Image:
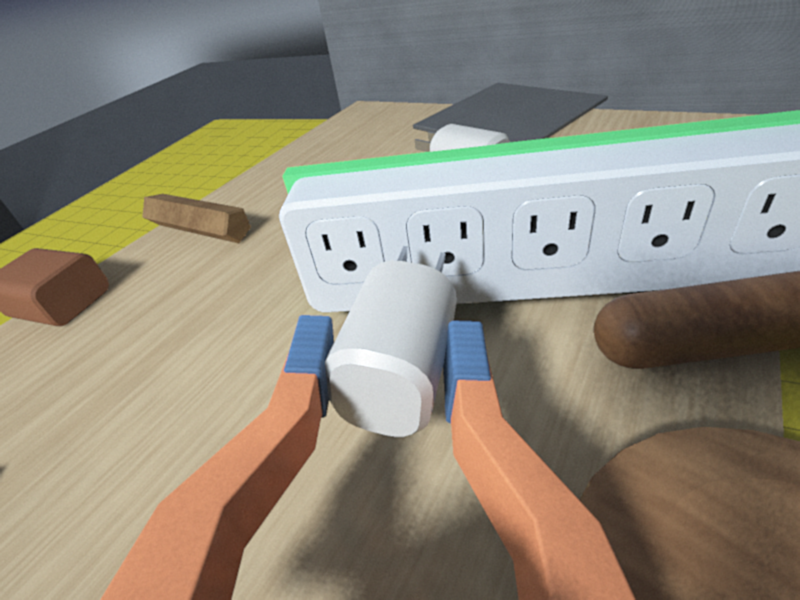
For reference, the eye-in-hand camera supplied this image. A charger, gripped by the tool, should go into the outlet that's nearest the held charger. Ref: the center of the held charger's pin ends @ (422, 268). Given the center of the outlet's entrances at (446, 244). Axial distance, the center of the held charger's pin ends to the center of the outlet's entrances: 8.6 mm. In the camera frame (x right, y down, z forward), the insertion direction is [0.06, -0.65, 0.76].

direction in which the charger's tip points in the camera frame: [0.25, -0.64, 0.72]
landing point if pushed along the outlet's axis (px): (423, 253)
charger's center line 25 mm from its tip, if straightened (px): (421, 317)
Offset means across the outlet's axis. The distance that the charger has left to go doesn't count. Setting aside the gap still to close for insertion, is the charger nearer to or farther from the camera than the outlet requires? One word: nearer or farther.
farther
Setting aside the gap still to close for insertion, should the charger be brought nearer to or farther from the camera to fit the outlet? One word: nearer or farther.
nearer
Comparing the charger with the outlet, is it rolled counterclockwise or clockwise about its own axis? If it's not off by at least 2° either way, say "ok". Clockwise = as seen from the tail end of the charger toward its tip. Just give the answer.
clockwise
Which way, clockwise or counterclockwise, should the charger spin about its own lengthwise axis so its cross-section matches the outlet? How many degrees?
9° counterclockwise
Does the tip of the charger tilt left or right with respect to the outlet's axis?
right
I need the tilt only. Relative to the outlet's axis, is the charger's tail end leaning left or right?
left
